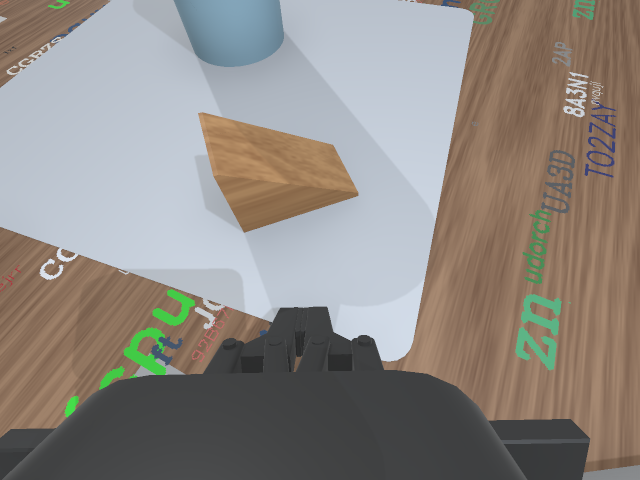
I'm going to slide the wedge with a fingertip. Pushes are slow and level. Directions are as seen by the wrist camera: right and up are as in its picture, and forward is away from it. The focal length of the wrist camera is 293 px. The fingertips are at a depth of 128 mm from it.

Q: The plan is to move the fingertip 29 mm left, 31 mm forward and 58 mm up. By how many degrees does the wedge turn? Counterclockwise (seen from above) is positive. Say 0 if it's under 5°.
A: -21

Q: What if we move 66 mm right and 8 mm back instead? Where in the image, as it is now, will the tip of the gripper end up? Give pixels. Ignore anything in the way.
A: [463, 324]

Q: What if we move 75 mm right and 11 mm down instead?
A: [476, 344]

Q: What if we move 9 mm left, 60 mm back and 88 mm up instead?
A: [250, 9]
